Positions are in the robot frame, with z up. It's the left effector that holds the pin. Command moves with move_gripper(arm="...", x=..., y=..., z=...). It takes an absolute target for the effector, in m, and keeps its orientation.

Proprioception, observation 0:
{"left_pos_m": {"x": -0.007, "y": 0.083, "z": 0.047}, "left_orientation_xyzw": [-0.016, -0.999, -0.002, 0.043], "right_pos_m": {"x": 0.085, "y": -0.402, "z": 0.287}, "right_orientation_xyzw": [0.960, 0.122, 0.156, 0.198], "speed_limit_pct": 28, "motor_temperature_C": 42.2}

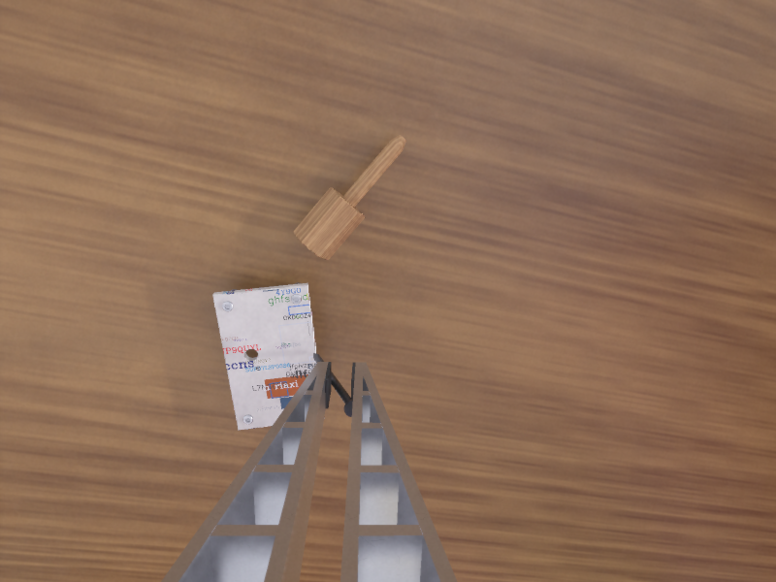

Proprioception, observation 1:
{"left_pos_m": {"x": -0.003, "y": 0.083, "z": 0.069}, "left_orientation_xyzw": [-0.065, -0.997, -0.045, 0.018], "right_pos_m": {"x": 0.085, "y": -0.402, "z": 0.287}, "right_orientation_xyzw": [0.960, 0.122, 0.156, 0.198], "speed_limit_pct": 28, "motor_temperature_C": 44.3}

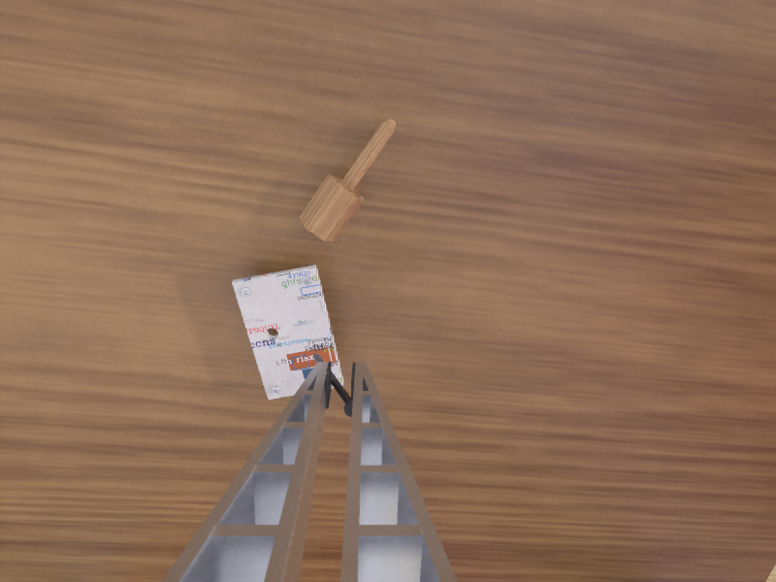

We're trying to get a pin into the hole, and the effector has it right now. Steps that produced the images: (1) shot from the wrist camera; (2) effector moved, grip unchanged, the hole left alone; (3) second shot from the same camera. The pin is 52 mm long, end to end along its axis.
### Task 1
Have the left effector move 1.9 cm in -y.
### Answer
move_gripper(arm="left", x=-0.003, y=0.064, z=0.069)
